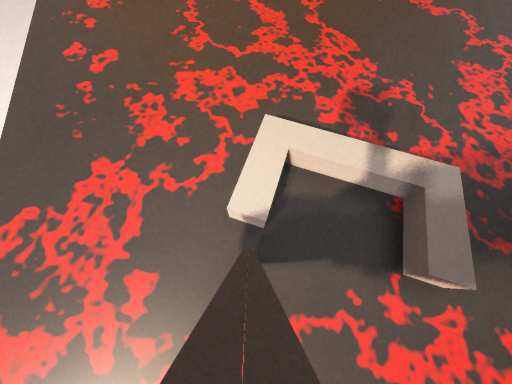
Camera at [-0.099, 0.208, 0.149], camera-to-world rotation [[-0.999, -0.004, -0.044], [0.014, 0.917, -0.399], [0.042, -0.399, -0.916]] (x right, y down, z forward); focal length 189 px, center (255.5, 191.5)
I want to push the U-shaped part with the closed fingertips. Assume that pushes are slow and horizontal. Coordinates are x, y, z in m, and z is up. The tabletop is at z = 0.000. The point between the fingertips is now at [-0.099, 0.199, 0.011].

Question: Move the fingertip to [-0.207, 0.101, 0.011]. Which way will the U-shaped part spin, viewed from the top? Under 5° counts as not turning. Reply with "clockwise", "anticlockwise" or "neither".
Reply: clockwise

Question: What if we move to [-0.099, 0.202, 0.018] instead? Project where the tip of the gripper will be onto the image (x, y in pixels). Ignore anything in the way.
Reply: [247, 264]
